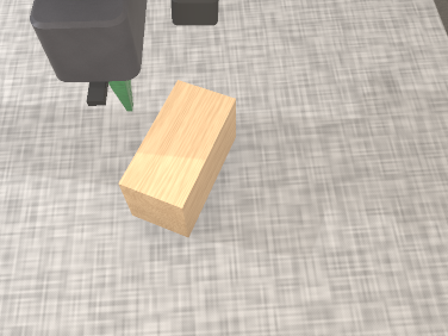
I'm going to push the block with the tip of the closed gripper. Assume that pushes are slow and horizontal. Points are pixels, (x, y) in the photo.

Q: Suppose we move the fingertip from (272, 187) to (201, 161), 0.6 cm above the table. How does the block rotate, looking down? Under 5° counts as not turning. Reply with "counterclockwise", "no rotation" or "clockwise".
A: counterclockwise
